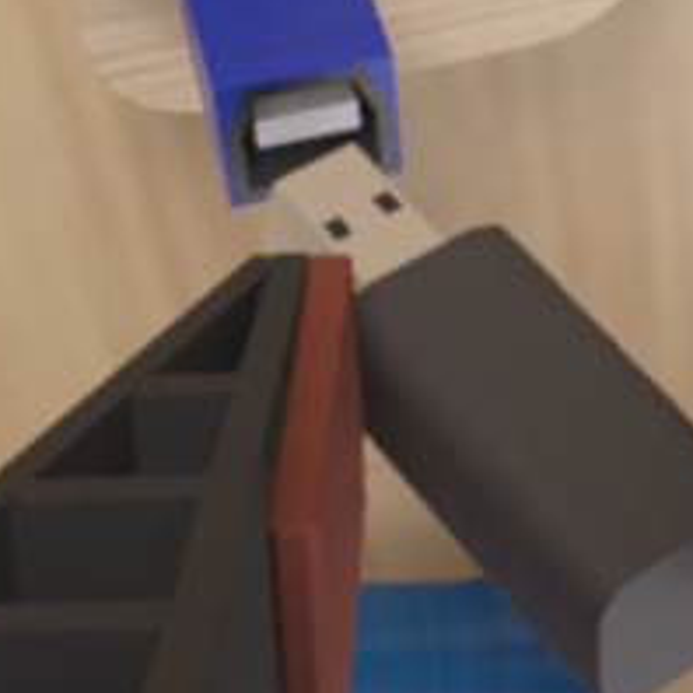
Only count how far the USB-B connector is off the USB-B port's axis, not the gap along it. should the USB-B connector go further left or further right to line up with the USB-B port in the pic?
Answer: further right
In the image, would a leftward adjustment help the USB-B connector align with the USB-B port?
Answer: No
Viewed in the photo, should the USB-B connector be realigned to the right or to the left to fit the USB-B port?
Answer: Right
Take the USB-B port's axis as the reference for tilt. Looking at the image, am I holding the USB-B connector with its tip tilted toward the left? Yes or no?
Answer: Yes
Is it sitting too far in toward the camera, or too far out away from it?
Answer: Too far out away from it
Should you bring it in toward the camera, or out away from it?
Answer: In toward the camera
